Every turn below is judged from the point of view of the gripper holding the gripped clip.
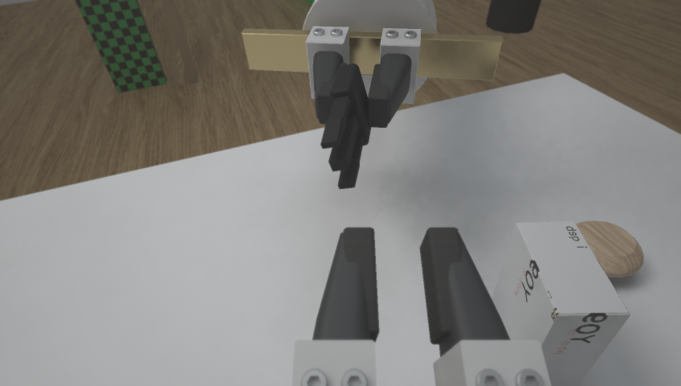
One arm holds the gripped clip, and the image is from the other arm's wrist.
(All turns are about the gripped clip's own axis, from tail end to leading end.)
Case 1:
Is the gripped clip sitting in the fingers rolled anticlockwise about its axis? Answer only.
no
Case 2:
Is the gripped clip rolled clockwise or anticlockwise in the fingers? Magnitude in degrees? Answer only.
15.1° clockwise
